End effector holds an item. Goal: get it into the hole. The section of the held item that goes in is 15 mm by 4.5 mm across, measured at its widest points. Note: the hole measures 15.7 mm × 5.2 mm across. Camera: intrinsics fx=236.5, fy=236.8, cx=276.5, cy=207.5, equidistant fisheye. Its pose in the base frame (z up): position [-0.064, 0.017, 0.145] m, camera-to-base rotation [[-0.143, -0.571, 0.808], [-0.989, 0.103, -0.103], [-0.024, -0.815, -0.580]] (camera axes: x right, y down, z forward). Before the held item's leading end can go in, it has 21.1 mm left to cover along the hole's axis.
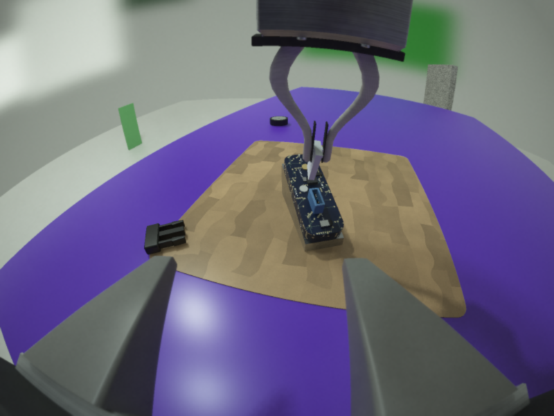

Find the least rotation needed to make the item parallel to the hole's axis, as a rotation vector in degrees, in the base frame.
[-4, 2, -1]

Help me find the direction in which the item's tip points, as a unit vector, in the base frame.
[0.34, 0.09, -0.94]

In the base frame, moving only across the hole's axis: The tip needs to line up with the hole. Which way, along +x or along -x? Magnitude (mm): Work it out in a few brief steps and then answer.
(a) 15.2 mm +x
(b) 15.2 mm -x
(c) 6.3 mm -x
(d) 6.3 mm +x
Move right ≈ 9.3 mm, along [-0.37, -0.92, -0.13]
Move to the far side ≈ -3.3 mm, along [0.88, -0.39, 0.27]
x: 9.3 × -0.37 + -3.3 × 0.88 = -6.3 mm
Answer: c

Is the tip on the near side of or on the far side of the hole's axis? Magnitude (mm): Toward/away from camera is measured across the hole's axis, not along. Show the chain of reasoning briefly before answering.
Tip at (310, 173), hole at (317, 196)
Gap along the axis ≈ 21.1 mm
Pushed straight in, it lands at (307, 191)
Its miss has a component of 3.0 px to the far side
Scale that way ≈ 0.89 px/mm
Offset = 3.0 / 0.89 = 3.4 mm
Answer: 3.4 mm to the far side

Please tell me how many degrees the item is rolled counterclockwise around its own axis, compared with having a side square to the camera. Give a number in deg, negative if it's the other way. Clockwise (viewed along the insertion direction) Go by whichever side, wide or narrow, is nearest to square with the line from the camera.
16

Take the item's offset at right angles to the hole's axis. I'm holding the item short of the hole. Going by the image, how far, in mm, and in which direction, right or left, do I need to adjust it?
9.3 mm, right

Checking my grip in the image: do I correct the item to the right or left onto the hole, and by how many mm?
Right, 9.3 mm

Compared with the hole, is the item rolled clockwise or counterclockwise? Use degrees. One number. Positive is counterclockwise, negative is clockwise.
-12

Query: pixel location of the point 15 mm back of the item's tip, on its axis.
(314, 158)

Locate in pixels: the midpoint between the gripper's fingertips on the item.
(316, 160)

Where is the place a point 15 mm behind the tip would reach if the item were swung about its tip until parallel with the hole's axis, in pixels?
(313, 158)
